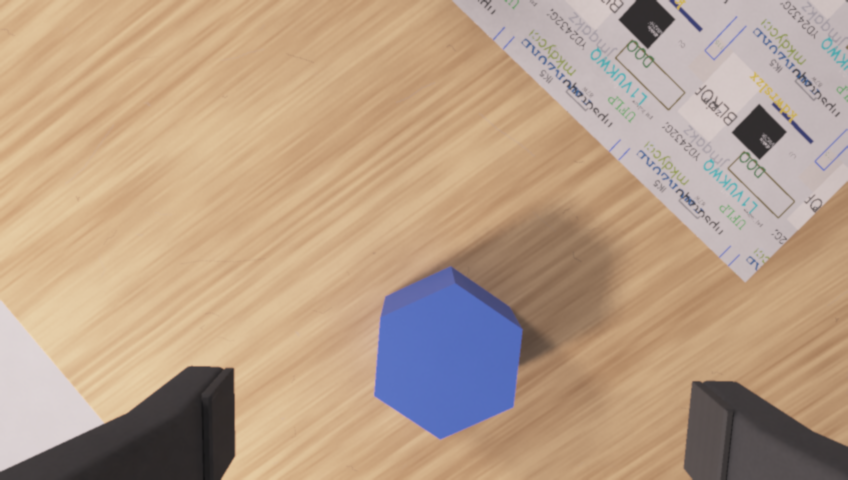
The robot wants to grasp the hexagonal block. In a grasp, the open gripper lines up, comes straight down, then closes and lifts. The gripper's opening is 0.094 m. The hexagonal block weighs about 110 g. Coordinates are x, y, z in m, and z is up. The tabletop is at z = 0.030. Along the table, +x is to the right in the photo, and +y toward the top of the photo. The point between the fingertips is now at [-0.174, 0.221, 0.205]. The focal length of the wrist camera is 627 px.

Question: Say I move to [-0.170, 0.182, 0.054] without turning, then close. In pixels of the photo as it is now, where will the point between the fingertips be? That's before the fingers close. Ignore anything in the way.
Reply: [448, 357]

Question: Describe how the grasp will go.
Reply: It's held firmly, and lifts cleanly.

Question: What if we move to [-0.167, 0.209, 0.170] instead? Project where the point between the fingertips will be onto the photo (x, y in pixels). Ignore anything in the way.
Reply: [479, 402]

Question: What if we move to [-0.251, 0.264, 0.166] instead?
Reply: [154, 195]

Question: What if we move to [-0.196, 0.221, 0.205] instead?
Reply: [353, 418]

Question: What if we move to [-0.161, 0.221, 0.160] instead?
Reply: [498, 348]

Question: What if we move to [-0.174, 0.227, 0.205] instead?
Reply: [462, 388]

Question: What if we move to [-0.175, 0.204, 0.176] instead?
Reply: [449, 432]
